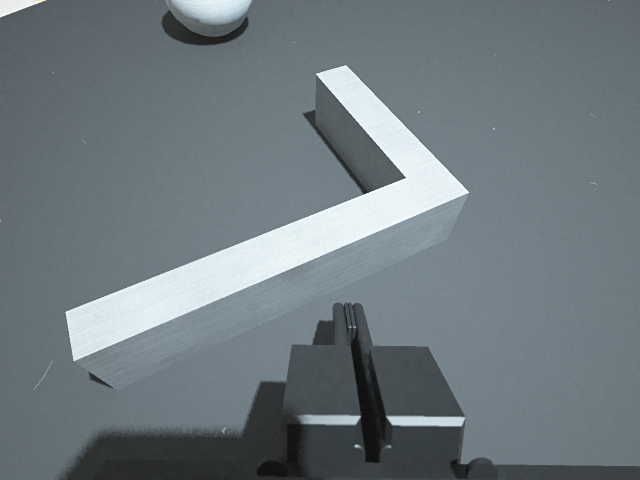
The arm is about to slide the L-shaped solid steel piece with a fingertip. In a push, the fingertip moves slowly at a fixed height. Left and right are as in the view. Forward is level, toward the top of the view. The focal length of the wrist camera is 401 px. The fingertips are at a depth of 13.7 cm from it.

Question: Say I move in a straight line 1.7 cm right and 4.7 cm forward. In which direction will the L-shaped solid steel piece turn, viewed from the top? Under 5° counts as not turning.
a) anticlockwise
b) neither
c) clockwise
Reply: a
